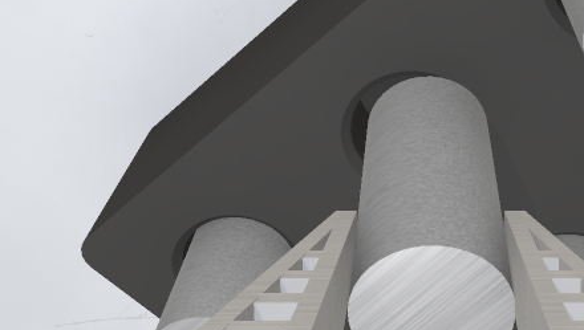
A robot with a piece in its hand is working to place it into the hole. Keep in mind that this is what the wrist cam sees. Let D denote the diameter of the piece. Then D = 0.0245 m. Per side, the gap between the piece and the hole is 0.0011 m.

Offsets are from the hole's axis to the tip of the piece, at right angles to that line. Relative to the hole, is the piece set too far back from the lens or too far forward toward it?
Too far forward toward the lens, 6 mm.

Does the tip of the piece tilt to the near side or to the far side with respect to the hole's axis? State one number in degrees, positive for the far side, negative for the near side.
0
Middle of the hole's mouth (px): [411, 135]
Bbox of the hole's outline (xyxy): [350, 79, 473, 187]
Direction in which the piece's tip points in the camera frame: [-0.01, -0.45, 0.89]
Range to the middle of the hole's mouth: 18.0 cm
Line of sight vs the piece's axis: 29°
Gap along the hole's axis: 8 mm
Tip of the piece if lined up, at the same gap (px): [411, 154]
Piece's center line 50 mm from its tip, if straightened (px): [429, 292]
